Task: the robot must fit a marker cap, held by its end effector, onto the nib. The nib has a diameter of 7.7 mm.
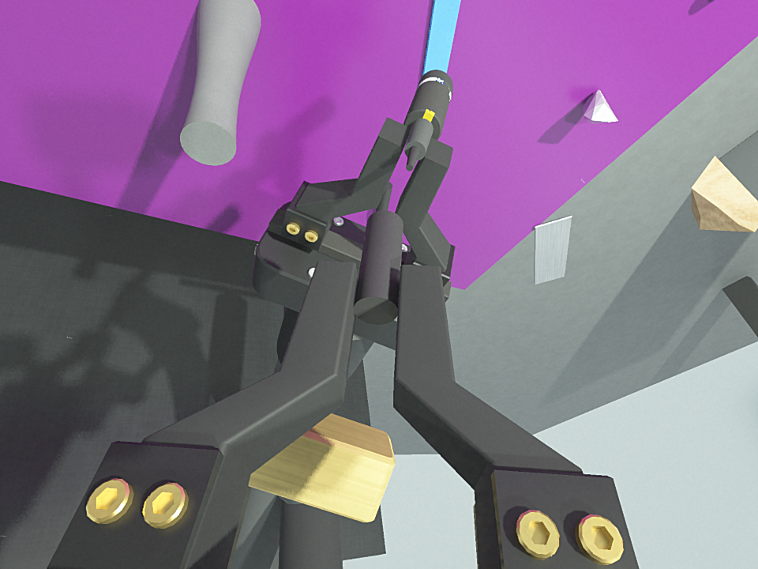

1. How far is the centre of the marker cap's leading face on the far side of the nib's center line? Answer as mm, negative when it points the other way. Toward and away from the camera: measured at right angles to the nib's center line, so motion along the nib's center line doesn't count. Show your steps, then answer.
Leading end at x=385, y=224, nib at x=409, y=167
Gap along the axis ≈ 22.9 mm
Pushed straight on, it lands at x=400, y=178
Its miss has a component of 12.6 px to the far side
Scale that way ≈ 2.74 px/mm
Offset = 12.6 / 2.74 = 4.6 mm
=> 4.6
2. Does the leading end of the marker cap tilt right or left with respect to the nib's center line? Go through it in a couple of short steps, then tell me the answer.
Leading end at x=385, y=224
30 mm back along its center line: x=376, y=308
If it were straight, that would be at x=356, y=306
The difference has a component of 18.9 px right
At about 4.34 px/mm, that's 18.9 / 4.34 = 4.4 mm
Its back end leans asin(4.4 / 30) = 8° that way, so its leading end points left
=> Left
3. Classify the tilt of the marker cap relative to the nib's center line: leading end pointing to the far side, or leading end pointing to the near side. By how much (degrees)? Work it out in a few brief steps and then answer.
Leading end at x=385, y=224
30 mm back along its center line: x=376, y=308
If it were straight, that would be at x=356, y=306
The difference has a component of 3.5 px to the near side
At about 2.59 px/mm, that's 3.5 / 2.59 = 1.4 mm
Its back end leans asin(1.4 / 30) = 3° that way, so its leading end points to the far side
=> 3 deg to the far side
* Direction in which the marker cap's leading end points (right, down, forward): [0.07, -0.73, 0.67]
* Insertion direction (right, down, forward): [0.22, -0.72, 0.65]
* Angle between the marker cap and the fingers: 0 deg
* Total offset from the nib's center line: 4.8 mm
